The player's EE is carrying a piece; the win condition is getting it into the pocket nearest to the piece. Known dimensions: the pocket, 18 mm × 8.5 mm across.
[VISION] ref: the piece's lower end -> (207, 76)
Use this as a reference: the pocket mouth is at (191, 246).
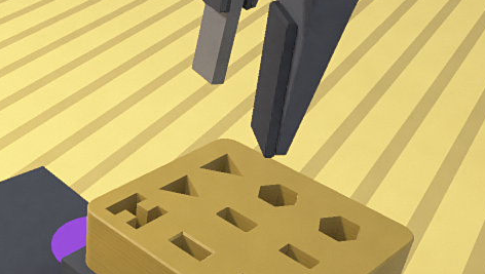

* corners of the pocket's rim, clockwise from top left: (170, 240), (183, 232), (213, 252), (200, 259)
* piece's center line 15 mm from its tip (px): (215, 38)
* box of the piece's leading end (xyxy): [192, 69, 222, 84]
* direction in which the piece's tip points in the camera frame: [-0.12, 0.82, 0.56]
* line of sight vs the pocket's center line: 51.9°
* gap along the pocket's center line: 80.4 mm
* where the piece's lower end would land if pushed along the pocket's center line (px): (185, 241)

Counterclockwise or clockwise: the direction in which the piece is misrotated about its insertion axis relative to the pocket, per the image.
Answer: clockwise

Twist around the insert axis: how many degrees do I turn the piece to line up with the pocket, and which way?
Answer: 18.5°, counterclockwise

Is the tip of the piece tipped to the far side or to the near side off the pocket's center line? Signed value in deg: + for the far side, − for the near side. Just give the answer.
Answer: -3.2

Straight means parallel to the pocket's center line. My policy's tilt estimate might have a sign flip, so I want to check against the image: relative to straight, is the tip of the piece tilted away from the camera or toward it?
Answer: The tip is tilted toward the camera.

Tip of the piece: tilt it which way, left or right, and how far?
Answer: 4.8° to the right

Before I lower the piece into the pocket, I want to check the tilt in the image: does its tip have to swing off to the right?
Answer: Yes

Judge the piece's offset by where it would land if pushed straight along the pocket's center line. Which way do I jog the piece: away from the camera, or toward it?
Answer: toward

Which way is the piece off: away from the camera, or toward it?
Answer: away

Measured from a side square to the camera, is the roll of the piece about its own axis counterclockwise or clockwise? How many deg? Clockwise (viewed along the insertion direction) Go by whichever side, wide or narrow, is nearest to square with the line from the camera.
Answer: 35.5° counterclockwise
